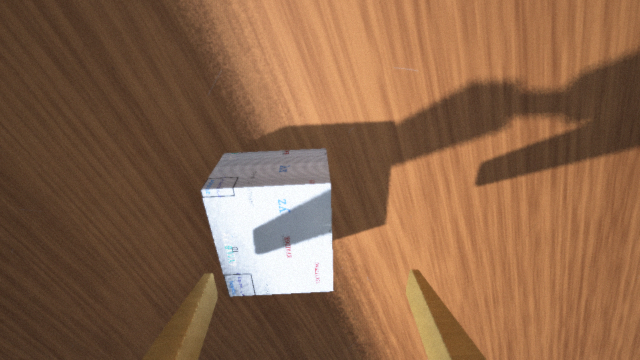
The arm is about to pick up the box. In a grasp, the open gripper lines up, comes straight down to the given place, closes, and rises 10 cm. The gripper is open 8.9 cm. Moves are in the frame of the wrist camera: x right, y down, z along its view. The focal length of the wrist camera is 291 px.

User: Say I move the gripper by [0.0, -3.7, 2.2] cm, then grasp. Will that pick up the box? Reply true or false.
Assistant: false
